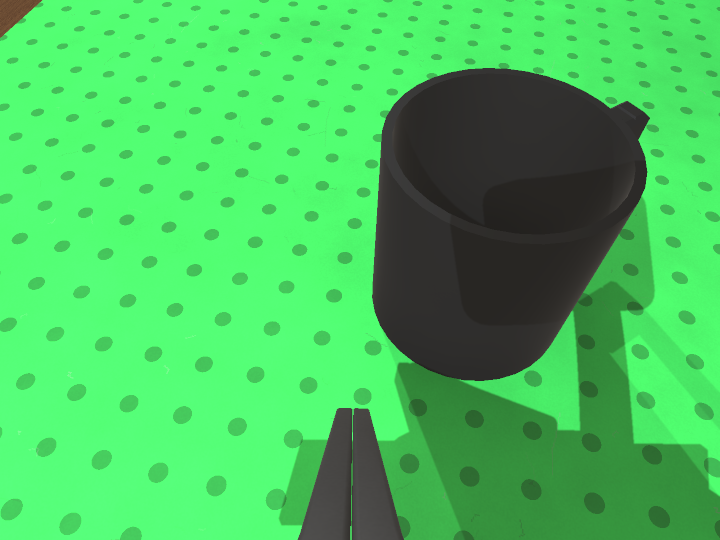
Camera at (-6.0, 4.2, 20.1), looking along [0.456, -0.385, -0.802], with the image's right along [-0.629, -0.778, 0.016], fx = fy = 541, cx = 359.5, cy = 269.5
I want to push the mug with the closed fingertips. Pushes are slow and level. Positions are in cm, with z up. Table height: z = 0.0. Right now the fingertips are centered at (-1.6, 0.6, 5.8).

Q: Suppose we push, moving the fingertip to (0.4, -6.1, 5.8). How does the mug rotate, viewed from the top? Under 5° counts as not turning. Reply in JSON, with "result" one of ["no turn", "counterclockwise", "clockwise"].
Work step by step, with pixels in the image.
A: The push goes from (352, 416) to (469, 252).
In the image, it goes mostly up.
The center of mass is at (492, 237). Projected to the push's height, it's at (504, 199).
The push's line passes through the center of mass.
Pushing up, through the center of mass, slides it with almost no turn.
Answer: {"result": "no turn"}
